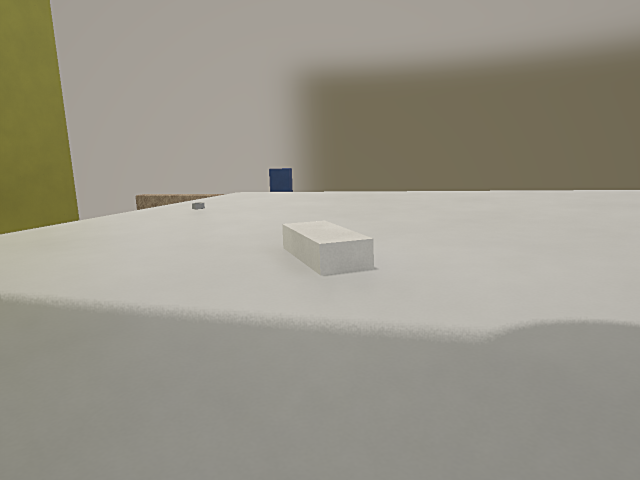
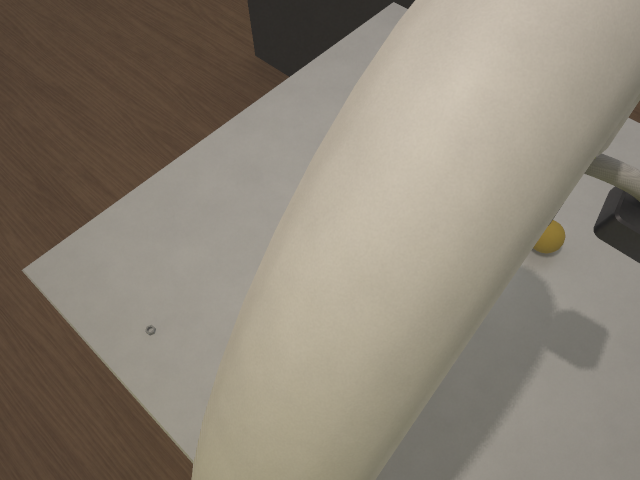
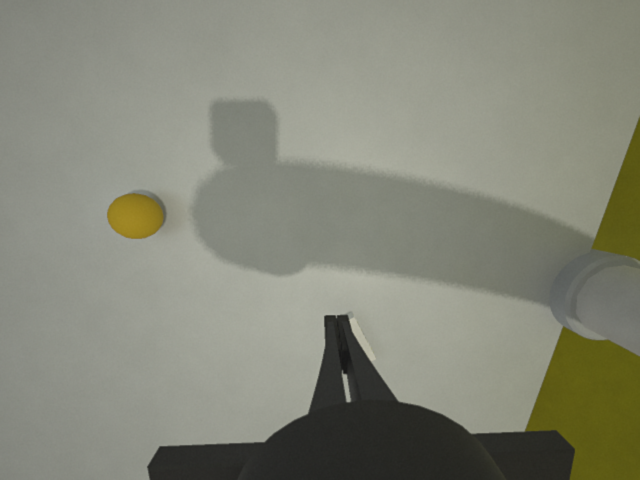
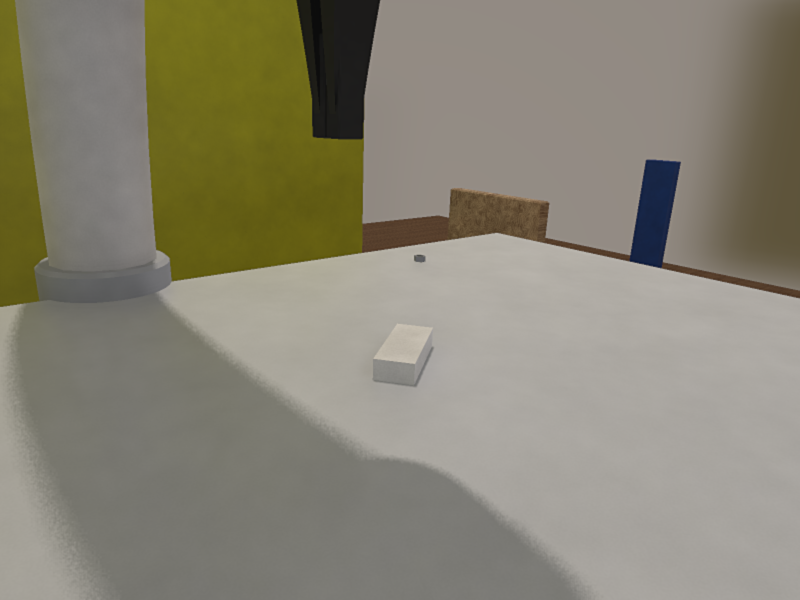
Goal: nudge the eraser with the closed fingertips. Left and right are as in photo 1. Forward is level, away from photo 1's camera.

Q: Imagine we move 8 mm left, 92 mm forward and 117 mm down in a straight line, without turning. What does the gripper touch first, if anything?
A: The eraser
